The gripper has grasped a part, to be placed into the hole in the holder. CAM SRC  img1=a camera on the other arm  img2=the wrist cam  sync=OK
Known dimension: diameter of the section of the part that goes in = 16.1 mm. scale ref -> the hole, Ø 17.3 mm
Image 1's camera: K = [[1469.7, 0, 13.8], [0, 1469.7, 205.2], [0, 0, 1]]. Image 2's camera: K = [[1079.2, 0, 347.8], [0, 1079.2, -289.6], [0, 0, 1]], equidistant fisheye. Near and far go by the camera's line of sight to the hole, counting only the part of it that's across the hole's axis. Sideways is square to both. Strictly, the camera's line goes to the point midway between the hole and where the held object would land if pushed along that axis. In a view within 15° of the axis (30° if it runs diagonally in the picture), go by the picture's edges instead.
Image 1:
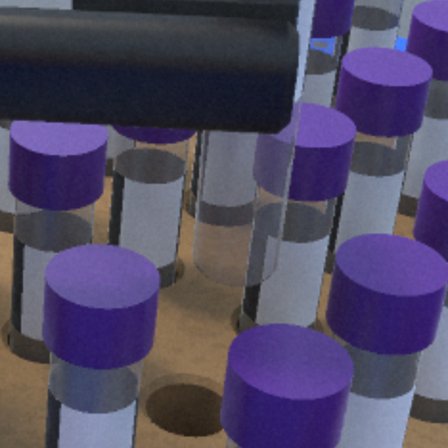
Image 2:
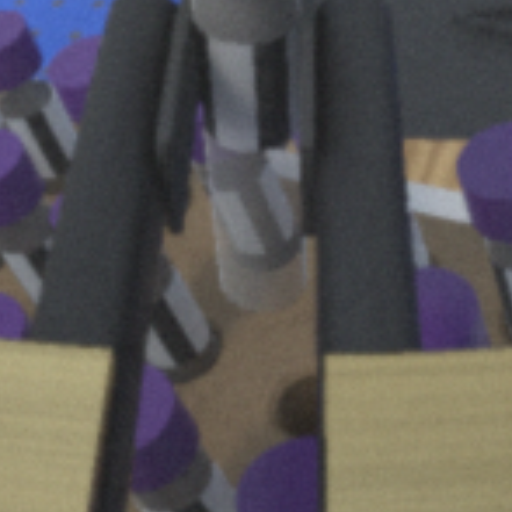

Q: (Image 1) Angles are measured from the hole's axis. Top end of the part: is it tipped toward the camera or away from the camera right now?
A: toward
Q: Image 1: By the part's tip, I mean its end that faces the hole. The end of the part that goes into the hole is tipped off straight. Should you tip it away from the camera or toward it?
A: toward
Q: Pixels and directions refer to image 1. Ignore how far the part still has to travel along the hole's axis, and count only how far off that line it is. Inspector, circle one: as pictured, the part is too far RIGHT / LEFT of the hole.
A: Right
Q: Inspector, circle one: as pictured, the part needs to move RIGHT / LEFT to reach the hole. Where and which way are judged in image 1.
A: Left
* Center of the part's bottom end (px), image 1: (235, 258)
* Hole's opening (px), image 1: (188, 404)
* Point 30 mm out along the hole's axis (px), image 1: (203, 281)
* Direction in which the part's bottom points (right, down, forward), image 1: [0.03, 0.70, 0.72]
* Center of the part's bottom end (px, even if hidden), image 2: (264, 281)
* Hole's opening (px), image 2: (314, 402)
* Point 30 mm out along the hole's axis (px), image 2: (271, 321)
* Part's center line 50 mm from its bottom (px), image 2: (251, 90)
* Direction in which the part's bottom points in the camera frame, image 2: [-0.01, 0.92, 0.38]
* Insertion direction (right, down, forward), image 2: [0.25, 0.91, 0.34]
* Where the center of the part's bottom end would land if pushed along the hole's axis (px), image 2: (315, 382)
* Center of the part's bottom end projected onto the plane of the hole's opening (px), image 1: (215, 407)
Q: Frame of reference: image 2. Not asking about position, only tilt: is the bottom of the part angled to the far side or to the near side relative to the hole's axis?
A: Far side
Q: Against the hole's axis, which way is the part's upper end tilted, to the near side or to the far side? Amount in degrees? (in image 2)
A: Near side, 7°
